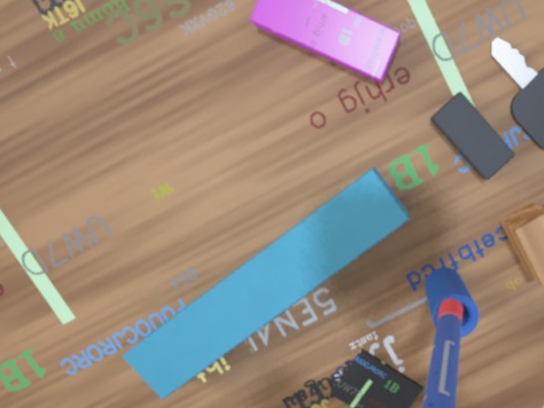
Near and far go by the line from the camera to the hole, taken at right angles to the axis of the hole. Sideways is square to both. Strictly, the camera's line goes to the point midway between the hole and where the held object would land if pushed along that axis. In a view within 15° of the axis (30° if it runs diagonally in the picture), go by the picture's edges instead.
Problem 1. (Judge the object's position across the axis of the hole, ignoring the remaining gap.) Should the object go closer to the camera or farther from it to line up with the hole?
Farther
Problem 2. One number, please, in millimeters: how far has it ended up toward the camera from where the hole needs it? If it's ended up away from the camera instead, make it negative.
+4 mm
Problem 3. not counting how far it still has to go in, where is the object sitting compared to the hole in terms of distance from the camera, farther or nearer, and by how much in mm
nearer, 4 mm
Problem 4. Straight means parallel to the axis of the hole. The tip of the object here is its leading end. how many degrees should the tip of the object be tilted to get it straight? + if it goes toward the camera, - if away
-4°
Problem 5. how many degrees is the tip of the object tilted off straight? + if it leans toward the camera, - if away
+4°
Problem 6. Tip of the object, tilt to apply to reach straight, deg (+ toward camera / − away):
-4°
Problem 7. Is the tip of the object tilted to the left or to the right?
The tip is tilted to the right.
